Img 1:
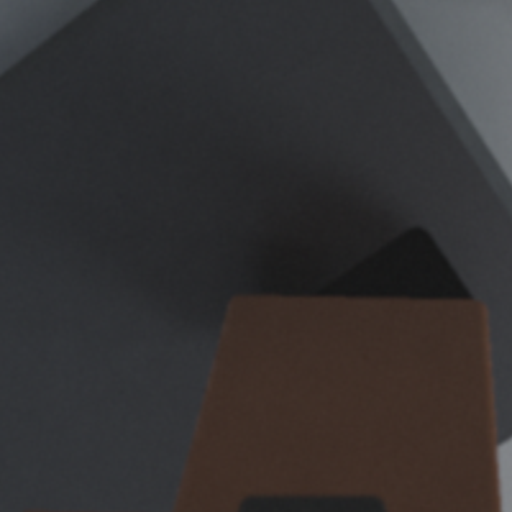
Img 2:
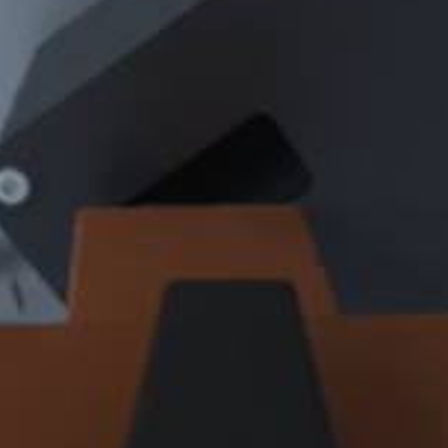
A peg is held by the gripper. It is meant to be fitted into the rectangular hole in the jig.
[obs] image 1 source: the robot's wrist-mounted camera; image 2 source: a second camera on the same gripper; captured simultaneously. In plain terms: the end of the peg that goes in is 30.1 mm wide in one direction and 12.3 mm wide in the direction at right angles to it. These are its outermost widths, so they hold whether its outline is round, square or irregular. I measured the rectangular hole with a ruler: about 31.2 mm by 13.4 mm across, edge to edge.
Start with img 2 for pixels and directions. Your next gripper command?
Tilt the peg's rear end 3° to the left and 4° further from the camera, pivoting on its tip. Roll it 35° anticlockwise, as seen from its rear end. Shift the peg 1.1 mm to the right and 2.2 mm nearer to the camera. Then push it straight in.
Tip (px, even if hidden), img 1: (357, 343)
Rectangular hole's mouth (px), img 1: (345, 336)
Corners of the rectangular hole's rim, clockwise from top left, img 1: (212, 363), (421, 220), (481, 308), (275, 444)
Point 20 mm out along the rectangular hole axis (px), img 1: (348, 392)
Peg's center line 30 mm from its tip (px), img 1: (346, 456)
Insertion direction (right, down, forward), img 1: [0.00, -0.46, 0.89]
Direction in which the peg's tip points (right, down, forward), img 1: [0.06, -0.52, 0.85]
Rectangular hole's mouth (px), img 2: (200, 207)
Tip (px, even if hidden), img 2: (190, 247)
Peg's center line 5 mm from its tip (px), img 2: (191, 259)
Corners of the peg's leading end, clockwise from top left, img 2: (86, 214), (292, 210), (291, 280), (88, 284)
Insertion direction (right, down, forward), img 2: [0.00, -0.46, 0.89]
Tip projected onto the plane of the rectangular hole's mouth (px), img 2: (191, 222)
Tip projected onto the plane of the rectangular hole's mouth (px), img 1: (355, 319)
